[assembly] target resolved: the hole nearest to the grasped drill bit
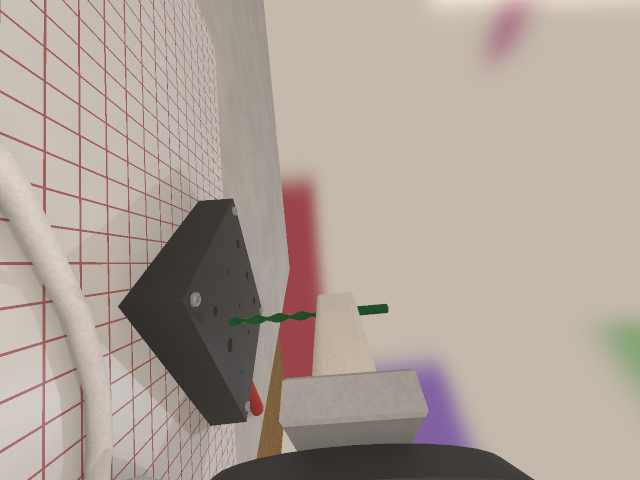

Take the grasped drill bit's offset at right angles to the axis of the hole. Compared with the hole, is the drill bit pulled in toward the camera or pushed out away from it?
Pulled in
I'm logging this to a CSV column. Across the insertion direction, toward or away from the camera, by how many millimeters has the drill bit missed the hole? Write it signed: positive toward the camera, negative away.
3
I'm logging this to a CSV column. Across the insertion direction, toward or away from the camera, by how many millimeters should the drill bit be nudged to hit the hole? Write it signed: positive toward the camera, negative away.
-3
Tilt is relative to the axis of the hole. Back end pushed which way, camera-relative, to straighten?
Away from the camera.
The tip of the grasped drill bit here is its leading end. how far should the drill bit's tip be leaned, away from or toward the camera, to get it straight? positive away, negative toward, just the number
-5°
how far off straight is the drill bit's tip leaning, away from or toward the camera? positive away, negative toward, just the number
+5°
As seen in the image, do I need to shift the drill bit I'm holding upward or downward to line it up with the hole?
upward
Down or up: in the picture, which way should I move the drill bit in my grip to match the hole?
up
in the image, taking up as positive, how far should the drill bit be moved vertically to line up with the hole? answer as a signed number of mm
+5 mm
